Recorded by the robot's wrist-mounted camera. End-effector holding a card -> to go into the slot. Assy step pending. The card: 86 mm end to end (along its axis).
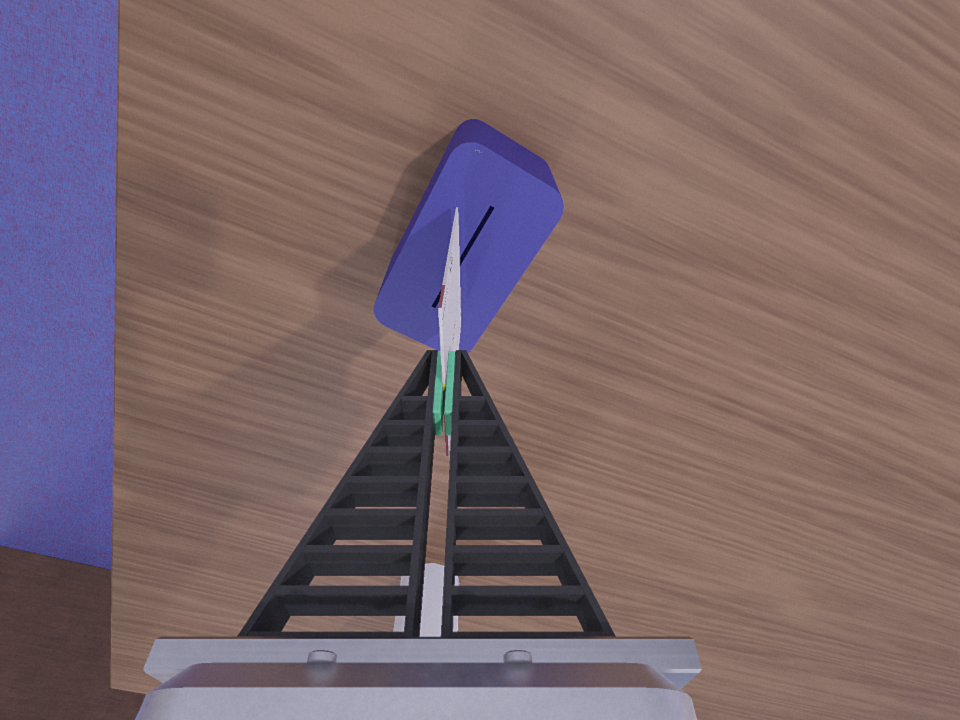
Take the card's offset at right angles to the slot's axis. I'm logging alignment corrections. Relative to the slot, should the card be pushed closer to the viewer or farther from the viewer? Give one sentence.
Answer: It should be pushed closer to the viewer.
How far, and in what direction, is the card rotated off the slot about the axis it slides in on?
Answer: 30 degrees counterclockwise
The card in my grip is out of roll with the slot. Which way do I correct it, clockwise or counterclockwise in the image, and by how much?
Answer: Clockwise, by 30°.
